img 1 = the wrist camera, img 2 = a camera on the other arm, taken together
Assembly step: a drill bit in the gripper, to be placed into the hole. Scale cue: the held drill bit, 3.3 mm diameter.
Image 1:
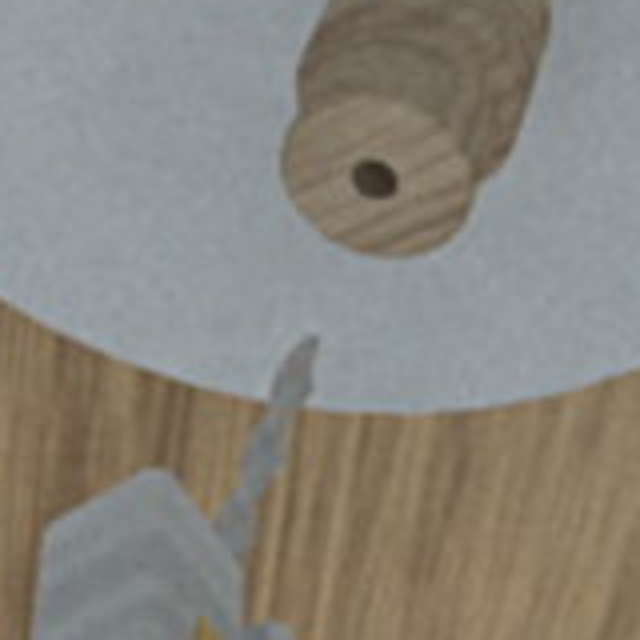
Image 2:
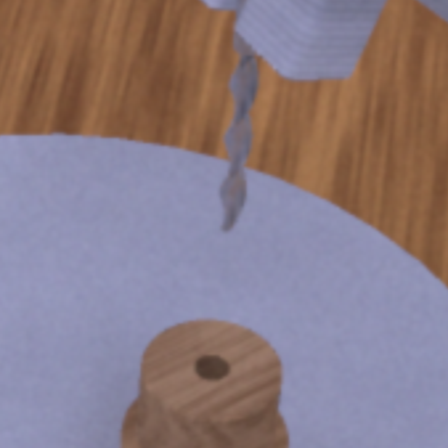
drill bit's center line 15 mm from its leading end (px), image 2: (239, 128)
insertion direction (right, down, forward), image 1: [0.30, -0.48, 0.83]
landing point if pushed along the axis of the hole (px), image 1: (378, 177)
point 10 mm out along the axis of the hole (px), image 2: (217, 312)
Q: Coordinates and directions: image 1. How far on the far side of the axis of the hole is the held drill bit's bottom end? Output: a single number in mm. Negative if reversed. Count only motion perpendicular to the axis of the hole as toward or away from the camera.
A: -0.5
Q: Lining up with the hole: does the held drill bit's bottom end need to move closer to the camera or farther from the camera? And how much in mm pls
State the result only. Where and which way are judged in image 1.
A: 0.5 mm farther
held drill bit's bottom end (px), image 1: (308, 348)
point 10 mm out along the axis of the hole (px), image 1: (347, 245)
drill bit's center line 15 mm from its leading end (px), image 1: (257, 473)
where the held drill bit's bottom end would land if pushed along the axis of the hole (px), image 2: (214, 364)
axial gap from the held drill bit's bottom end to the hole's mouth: 24.7 mm
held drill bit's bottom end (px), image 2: (229, 223)
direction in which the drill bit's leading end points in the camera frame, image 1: [0.30, -0.48, 0.82]
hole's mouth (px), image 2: (211, 367)
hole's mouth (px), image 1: (374, 180)
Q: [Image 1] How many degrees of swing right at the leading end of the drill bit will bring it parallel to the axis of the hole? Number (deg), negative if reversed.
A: 0.0
